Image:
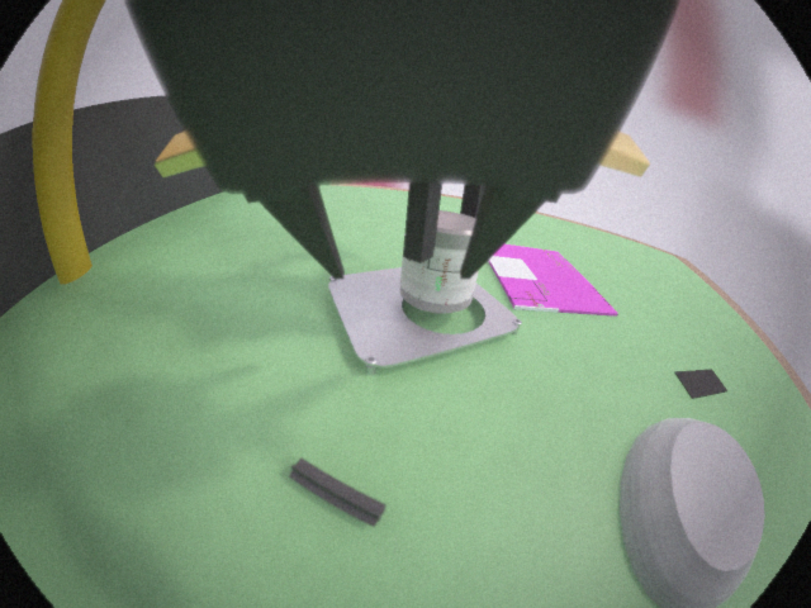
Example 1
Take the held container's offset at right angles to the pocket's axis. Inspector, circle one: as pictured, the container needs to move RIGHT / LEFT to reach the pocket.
Right
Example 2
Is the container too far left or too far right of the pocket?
left
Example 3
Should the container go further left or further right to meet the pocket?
right
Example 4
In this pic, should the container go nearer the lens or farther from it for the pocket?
Nearer
